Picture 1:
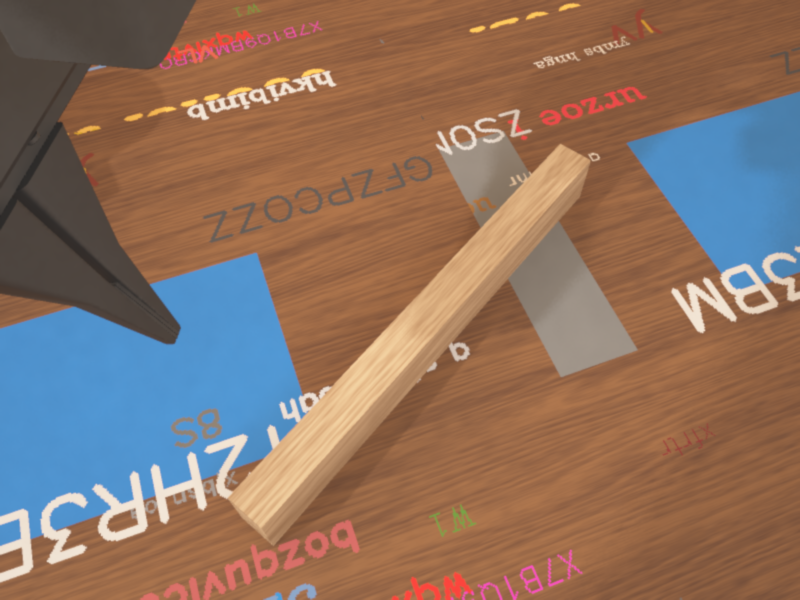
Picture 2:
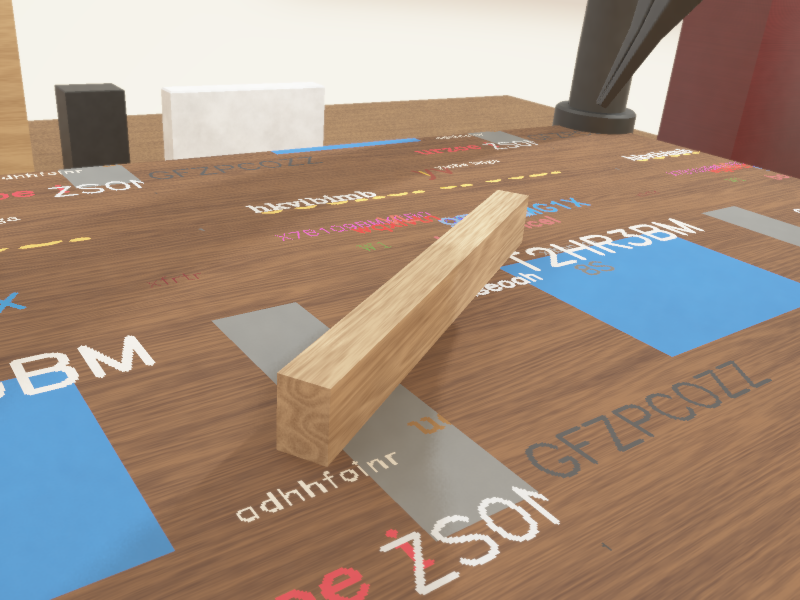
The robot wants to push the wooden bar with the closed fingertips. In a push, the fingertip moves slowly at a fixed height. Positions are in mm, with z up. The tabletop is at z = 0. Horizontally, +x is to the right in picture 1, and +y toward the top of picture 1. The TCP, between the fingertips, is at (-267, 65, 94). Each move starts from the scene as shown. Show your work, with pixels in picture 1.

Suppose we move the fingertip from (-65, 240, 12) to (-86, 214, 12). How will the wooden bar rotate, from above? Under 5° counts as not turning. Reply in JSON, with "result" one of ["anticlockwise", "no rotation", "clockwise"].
Center of mass: (433, 321)
Path: (596, 144) to (566, 177)
The line of the push goes through the center of mass.
That leaves almost no lever to turn it.
Answer: {"result": "no rotation"}

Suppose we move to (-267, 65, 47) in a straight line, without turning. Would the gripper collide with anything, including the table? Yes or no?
Path of the gripper's tip: (174, 336) to (205, 389)
Height above the table: 94 mm to 47 mm
Nothing is in the way.
Answer: No
